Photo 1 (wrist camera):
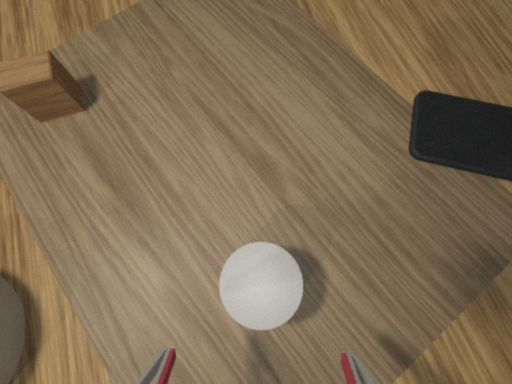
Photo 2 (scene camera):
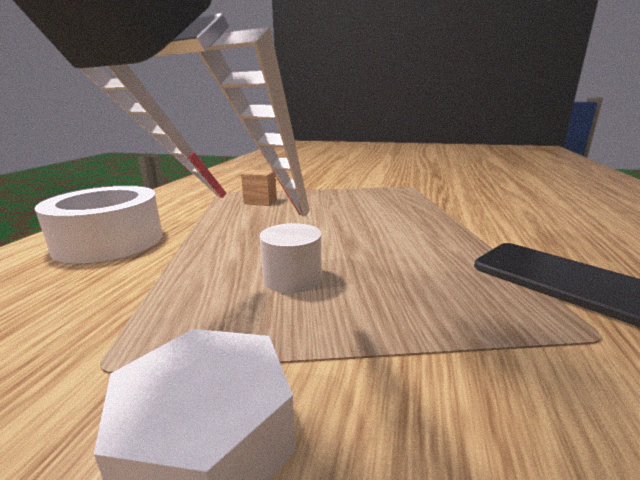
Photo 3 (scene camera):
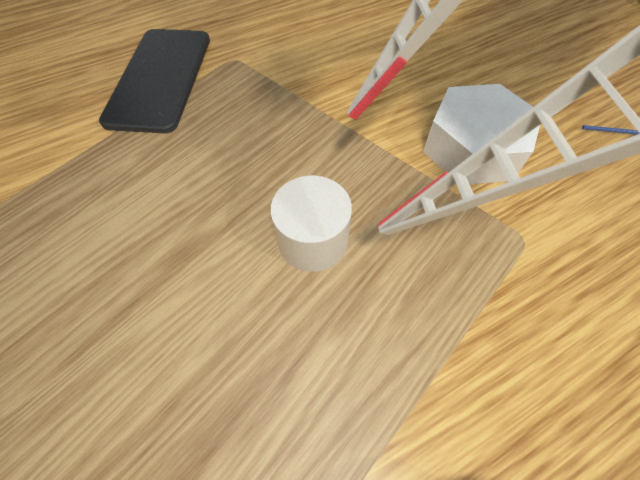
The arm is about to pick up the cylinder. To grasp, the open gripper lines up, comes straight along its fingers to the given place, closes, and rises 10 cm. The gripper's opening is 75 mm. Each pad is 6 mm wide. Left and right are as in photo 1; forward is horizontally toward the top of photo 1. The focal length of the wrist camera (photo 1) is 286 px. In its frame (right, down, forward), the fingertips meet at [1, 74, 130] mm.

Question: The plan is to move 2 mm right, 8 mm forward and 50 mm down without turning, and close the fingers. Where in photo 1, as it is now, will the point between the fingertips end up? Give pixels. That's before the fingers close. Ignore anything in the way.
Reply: [261, 322]

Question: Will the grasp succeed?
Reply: No

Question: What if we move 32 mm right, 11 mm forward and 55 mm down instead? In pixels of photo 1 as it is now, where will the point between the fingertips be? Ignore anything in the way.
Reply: [307, 316]

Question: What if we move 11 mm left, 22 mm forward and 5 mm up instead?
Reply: [233, 303]

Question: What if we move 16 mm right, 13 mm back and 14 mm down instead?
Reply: [290, 379]

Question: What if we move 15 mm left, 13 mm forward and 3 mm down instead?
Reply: [226, 321]

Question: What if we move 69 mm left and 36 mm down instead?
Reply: [138, 340]

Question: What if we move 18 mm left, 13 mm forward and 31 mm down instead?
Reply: [226, 315]
